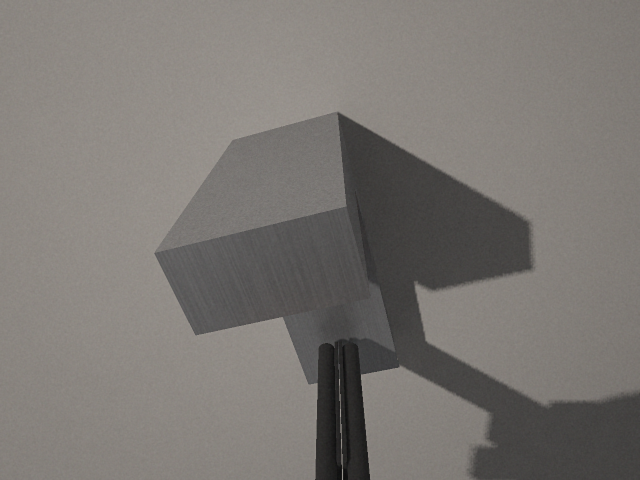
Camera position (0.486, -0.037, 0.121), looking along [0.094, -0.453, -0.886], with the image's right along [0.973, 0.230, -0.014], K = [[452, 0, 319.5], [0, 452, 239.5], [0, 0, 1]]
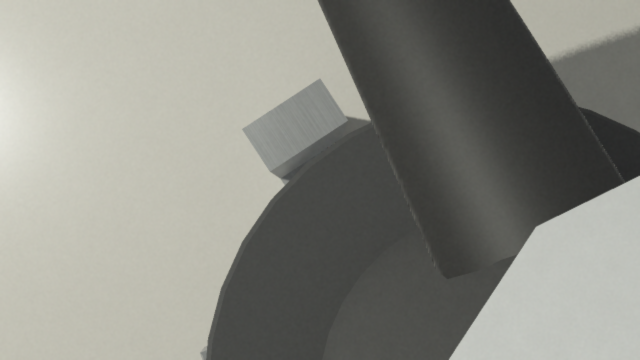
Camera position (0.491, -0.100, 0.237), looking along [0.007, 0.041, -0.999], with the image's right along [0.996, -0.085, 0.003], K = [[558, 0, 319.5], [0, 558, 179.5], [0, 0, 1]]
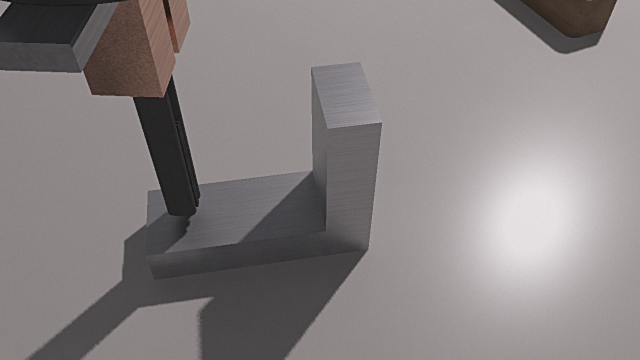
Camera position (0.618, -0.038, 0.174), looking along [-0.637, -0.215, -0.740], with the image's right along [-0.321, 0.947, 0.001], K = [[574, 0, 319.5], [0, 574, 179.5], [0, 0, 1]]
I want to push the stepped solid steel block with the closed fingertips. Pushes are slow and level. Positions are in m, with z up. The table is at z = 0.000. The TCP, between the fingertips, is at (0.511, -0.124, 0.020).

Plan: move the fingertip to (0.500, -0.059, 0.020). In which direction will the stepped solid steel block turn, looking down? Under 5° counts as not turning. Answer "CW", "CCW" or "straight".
CCW
